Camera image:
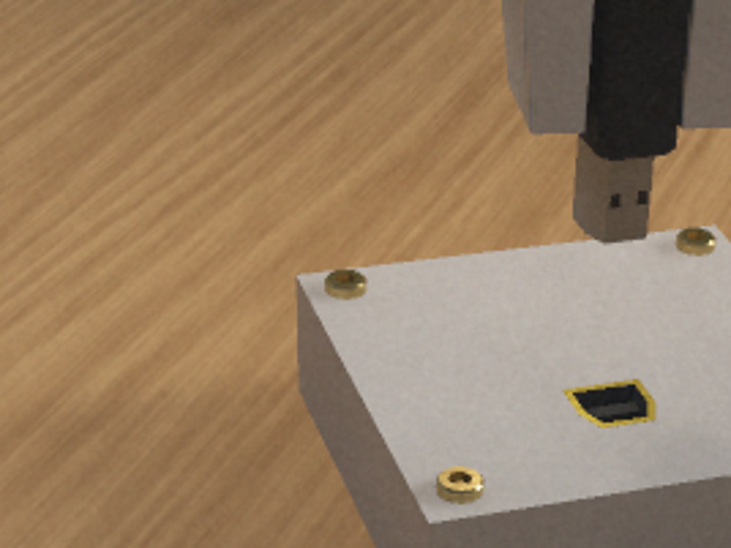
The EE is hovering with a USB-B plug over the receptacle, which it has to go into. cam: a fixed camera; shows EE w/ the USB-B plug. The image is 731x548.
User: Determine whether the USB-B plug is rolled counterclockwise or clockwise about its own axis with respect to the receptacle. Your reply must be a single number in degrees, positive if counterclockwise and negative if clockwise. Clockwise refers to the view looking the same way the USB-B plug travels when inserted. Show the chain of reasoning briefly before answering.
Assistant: Across its tip, its midline runs from (583, 232) to (643, 225)
Matched to the receptacle, that would run from (582, 232) to (644, 225)
So it's rolled about 1° counterclockwise
Answer: +1
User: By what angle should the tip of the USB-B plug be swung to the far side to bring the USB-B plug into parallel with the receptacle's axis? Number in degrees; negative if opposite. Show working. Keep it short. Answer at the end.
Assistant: Tip at (613, 229)
20 mm back along its center line: (626, 72)
If it were straight, that would be at (626, 72)
The difference has a component of 0.0 px to the near side
At about 3.43 px/mm, that's 0.0 / 3.43 = 0.0 mm
Its top leans asin(0.0 / 20) = 0° that way
Answer: 0
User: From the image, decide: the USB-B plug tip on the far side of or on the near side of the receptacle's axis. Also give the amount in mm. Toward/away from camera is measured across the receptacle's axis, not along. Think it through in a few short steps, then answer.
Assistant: Tip at (613, 229), receptacle at (614, 404)
Gap along the axis ≈ 22.3 mm
Pushed straight in, it lands at (600, 386)
Its miss has a component of 16.5 px to the far side
Scale that way ≈ 4.11 px/mm
Offset = 16.5 / 4.11 = 4.0 mm
Answer: far side, 4.0 mm
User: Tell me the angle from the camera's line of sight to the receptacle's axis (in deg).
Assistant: 58°
